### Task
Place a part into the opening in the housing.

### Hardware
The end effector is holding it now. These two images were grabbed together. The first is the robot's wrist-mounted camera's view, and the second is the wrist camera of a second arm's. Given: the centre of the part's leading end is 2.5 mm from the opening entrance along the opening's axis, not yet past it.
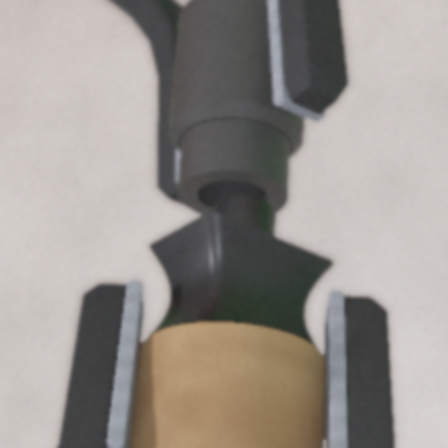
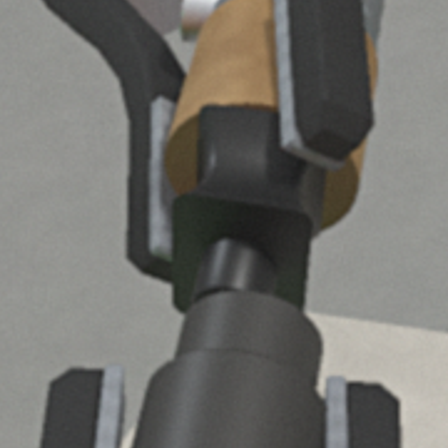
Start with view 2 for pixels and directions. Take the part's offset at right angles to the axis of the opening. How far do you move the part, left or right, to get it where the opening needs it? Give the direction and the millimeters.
2.4 mm right
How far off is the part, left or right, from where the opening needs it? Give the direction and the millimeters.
2.4 mm left
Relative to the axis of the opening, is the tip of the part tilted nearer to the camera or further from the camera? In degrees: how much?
1° further
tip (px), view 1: (245,210)
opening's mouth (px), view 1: (232,196)
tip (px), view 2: (229,311)
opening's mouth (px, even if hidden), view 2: (252,338)
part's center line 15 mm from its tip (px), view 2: (258,183)
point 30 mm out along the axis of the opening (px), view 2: (303,99)
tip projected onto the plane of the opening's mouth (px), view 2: (224,334)
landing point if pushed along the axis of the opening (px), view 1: (246,189)
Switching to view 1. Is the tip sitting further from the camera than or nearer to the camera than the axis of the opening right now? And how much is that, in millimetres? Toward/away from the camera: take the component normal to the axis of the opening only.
2.0 mm nearer
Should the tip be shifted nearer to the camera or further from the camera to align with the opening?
further
